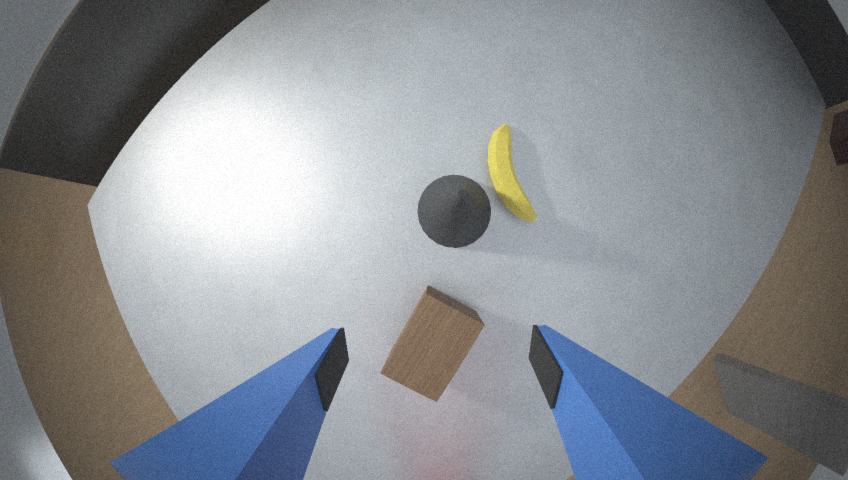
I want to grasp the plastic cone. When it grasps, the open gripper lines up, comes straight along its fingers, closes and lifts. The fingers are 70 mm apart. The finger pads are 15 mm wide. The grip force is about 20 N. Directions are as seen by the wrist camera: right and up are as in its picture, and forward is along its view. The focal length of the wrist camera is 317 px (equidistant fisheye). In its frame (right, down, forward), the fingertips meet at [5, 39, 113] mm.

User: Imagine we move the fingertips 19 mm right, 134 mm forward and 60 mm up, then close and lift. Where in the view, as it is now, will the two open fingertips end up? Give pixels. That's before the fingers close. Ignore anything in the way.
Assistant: [410, 214] and [499, 213]

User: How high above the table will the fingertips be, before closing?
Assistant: 87 mm

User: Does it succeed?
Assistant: No.

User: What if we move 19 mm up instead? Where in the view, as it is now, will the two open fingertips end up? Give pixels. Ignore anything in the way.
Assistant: [344, 294] and [532, 291]

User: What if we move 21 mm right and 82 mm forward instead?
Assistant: [410, 303] and [520, 300]

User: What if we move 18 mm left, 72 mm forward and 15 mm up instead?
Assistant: [344, 281] and [462, 280]

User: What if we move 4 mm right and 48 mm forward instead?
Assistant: [376, 315] and [509, 313]
